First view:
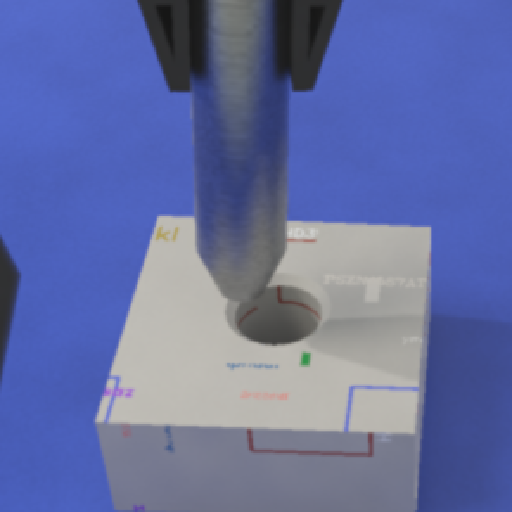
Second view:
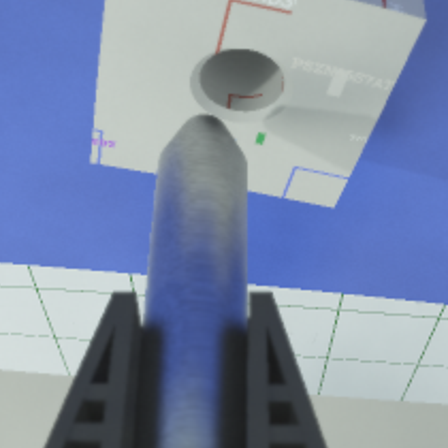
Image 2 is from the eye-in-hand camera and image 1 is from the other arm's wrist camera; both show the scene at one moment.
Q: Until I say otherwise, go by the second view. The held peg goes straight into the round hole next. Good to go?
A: Not yet. Tilt the held peg's tail end 4 degrees to the left and 4 degrees further from the camera, pivoting on its tip. Move the held peg 4.9 mm to the right and 3.4 mm nearer to the camera. Then push it straight in.
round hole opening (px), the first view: [278, 308]
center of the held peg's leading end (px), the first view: [242, 287]
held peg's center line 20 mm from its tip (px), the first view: [241, 180]
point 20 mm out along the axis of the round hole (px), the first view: [269, 212]
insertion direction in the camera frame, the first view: [-0.04, 0.75, 0.66]
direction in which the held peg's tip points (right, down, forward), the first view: [-0.10, 0.80, 0.59]
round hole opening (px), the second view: [241, 86]
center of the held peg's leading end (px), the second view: [204, 130]
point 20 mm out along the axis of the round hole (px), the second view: [230, 178]
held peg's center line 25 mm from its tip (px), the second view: [198, 250]
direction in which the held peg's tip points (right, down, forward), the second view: [0.00, -0.84, 0.54]
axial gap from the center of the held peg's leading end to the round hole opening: 7.8 mm
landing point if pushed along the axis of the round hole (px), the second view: [209, 97]
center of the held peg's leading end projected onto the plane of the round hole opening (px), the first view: [246, 323]
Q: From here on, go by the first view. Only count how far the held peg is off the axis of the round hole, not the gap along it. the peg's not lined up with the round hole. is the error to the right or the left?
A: to the left
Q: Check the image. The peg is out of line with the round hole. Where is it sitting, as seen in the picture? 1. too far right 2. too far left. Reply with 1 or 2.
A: 2
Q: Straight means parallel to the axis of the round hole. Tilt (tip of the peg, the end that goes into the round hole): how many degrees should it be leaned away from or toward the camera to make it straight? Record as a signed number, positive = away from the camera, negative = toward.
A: 4°
